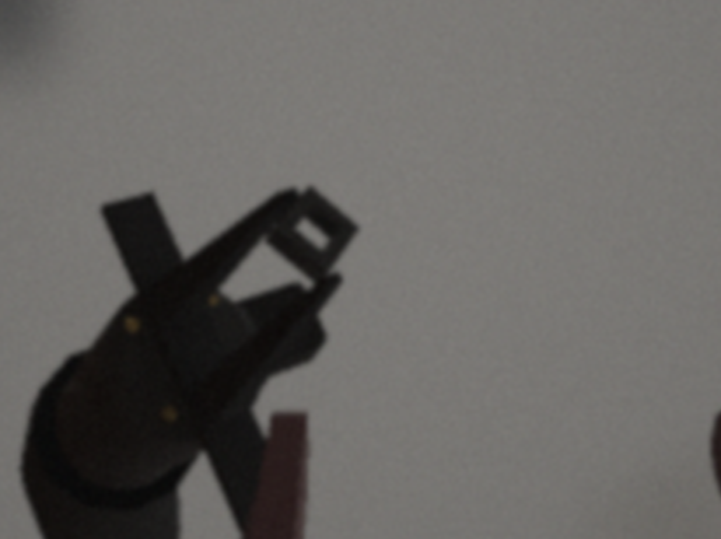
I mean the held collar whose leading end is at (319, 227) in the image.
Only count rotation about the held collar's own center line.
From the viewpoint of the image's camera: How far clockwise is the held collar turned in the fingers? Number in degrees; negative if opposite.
-29

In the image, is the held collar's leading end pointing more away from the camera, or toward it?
toward
